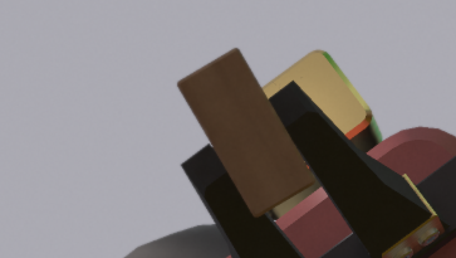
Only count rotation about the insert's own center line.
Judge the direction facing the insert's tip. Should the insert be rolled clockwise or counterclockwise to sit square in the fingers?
counterclockwise
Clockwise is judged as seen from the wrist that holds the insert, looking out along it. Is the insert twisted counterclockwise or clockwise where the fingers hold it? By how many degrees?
6 degrees counterclockwise
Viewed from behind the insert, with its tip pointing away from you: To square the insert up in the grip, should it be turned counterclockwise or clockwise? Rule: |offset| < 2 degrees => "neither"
clockwise
